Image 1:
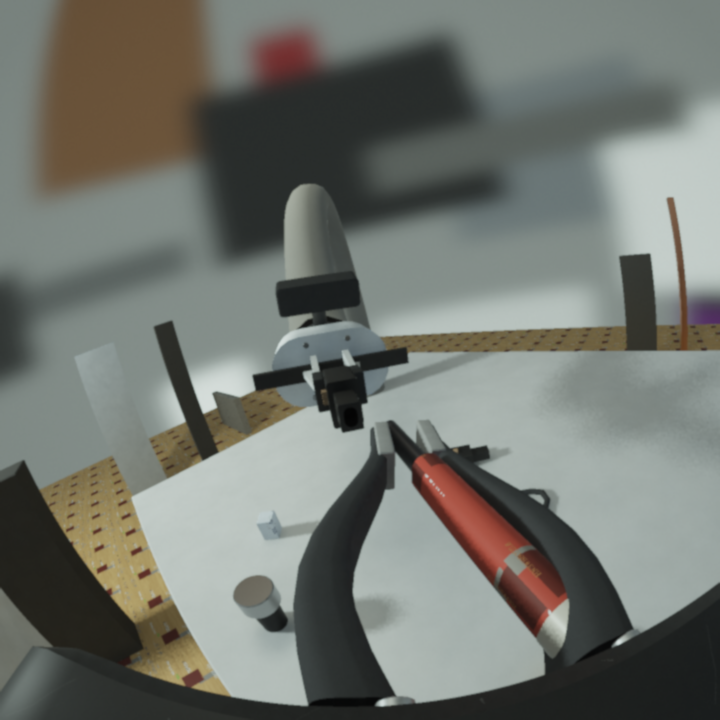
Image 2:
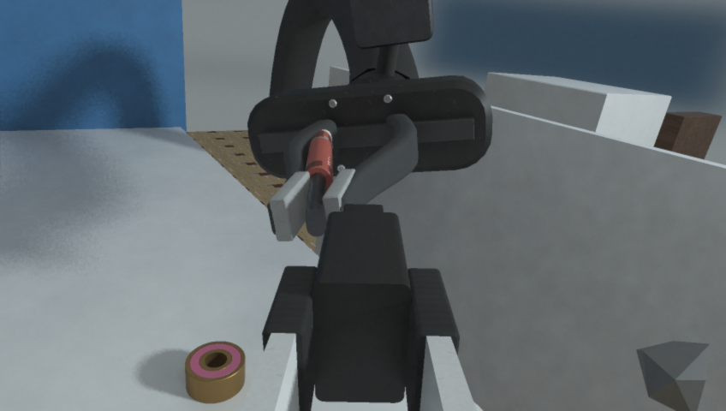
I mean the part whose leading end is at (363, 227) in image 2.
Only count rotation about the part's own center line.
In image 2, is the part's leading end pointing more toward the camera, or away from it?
Away
